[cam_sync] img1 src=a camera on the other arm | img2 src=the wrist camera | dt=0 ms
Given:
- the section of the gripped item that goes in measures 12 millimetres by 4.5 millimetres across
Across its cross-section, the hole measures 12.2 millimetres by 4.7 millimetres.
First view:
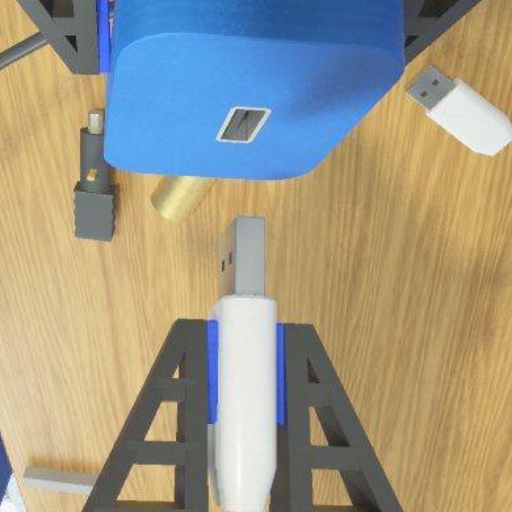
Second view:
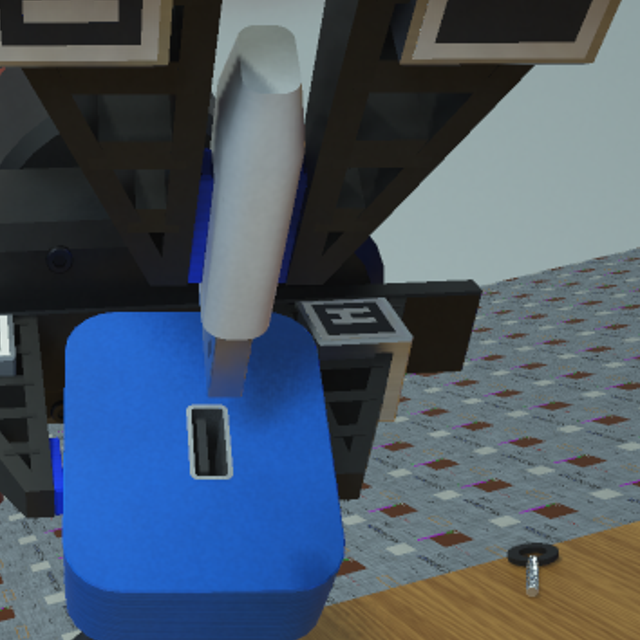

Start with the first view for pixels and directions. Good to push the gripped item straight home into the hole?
Yes. It's lined up and straight, so slide it straight in.
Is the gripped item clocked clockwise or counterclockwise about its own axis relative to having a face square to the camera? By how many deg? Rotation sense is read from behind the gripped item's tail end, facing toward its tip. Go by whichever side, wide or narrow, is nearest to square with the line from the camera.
Clockwise, 13°
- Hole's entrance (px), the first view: [242, 125]
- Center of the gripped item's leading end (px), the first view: [241, 226]
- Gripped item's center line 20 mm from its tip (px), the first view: [240, 355]
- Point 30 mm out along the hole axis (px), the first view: [240, 312]
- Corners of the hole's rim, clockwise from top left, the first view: [236, 108], [267, 110], [247, 141], [219, 139]
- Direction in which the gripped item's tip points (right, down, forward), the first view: [0.03, -0.99, 0.16]
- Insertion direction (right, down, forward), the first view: [0.03, -0.99, 0.16]
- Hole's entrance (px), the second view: [209, 441]
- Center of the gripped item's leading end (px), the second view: [221, 363]
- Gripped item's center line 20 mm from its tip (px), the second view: [240, 243]
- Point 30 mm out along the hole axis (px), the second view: [233, 286]
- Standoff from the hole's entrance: 16.6 mm
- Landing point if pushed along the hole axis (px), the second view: [209, 441]
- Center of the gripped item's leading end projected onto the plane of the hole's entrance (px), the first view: [242, 125]
